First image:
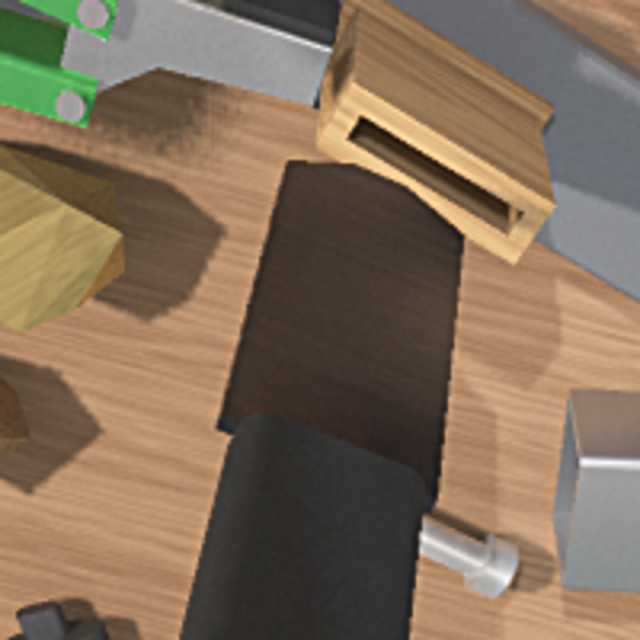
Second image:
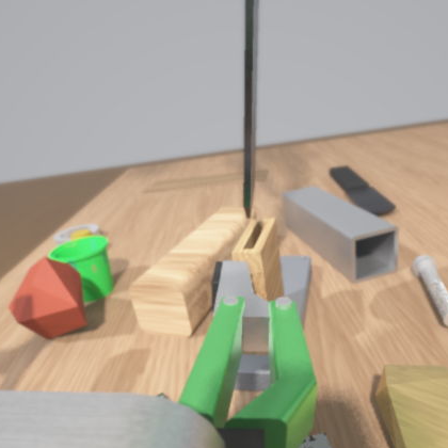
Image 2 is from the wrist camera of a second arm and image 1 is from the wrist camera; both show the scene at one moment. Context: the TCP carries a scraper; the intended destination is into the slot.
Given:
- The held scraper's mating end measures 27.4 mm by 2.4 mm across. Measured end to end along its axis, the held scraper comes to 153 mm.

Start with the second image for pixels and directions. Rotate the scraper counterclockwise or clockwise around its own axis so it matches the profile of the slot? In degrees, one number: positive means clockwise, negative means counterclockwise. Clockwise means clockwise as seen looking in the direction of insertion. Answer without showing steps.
8.2

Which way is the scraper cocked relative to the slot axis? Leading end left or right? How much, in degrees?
left, 8.4°

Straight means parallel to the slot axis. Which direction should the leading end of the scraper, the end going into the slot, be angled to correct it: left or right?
right

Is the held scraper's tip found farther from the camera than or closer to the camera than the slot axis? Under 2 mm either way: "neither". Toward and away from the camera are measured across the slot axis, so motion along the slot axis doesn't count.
closer

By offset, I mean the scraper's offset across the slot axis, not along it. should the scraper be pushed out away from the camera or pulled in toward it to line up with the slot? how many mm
pushed out away from the camera, 9.4 mm

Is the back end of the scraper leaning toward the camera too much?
Yes

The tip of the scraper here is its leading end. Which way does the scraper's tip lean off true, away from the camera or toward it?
Away
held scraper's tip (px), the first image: (378, 177)
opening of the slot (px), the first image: (436, 176)
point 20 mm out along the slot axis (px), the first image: (438, 225)
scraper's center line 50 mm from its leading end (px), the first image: (344, 367)
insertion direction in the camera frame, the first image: [0.06, -0.59, 0.81]
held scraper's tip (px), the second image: (249, 214)
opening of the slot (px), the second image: (255, 234)
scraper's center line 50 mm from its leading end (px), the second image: (251, 68)
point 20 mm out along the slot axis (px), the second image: (249, 187)
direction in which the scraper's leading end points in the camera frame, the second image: [-0.01, 0.89, 0.45]
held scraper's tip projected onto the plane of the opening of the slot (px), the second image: (253, 243)
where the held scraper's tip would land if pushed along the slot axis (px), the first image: (379, 150)
